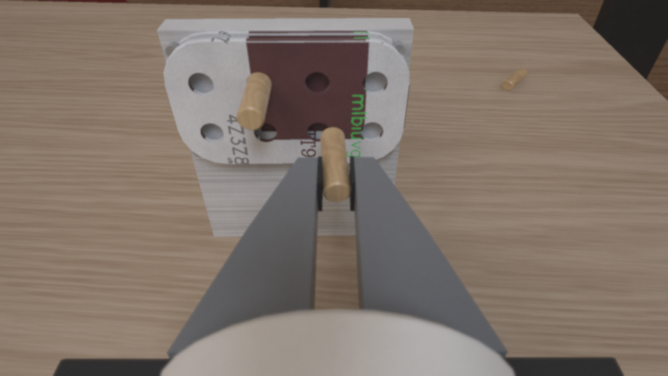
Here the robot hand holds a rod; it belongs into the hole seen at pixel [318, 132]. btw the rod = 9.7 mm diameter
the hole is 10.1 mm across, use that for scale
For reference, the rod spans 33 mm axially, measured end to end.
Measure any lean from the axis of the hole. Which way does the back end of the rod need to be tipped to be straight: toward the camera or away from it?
The back end needs to be tipped toward the camera.
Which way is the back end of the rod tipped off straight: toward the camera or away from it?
The back end is tipped away from the camera.
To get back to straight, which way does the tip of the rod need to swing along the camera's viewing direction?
Away from the camera
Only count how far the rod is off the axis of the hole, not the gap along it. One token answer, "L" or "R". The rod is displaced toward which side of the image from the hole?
R
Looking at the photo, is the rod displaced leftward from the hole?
No
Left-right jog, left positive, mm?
6 mm
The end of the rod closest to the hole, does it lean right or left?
It leans left.
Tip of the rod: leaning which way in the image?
Left
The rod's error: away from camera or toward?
Toward the camera.
